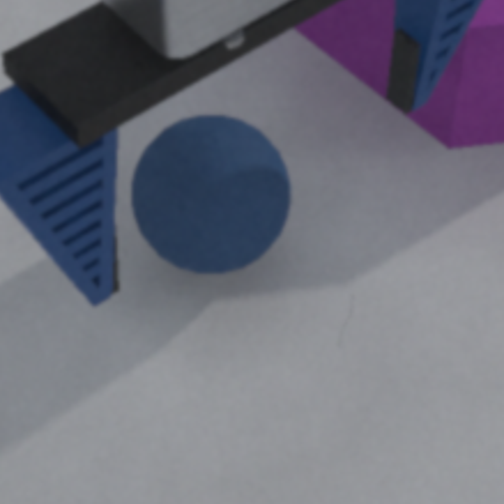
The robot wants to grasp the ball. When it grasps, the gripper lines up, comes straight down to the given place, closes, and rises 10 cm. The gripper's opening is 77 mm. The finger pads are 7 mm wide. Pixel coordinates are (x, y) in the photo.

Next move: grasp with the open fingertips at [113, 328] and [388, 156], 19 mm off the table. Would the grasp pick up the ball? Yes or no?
No
